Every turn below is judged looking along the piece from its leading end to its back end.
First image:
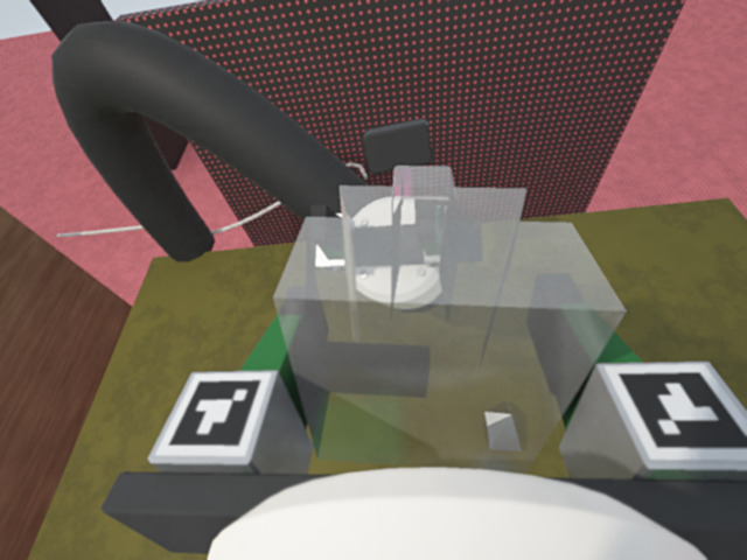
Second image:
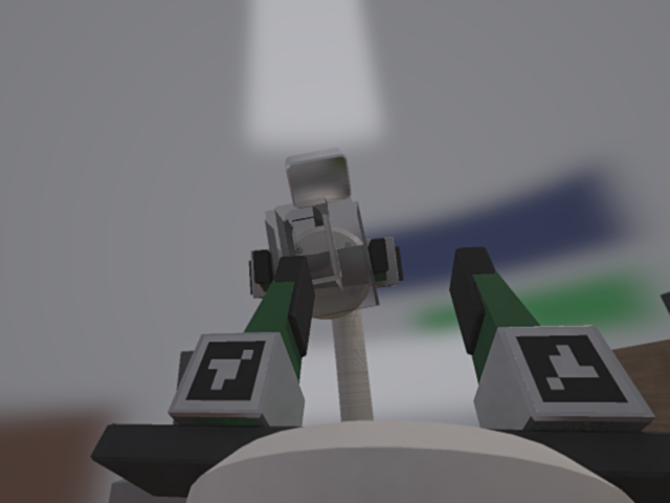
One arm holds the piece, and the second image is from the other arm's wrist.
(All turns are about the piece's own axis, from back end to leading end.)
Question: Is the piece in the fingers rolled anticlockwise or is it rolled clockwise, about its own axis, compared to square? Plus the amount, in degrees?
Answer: anticlockwise, 6°

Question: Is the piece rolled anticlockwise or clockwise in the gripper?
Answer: anticlockwise
